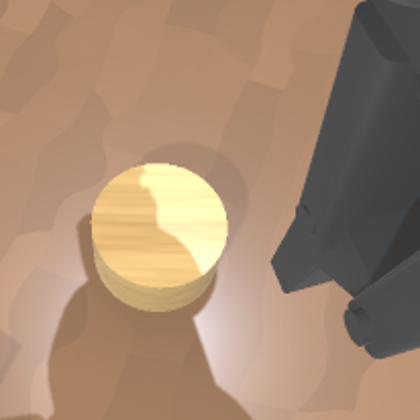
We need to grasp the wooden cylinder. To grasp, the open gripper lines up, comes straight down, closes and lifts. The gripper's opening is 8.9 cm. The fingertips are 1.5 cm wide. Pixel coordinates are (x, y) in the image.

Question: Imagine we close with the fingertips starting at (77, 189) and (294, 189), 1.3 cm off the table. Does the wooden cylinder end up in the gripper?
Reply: No.
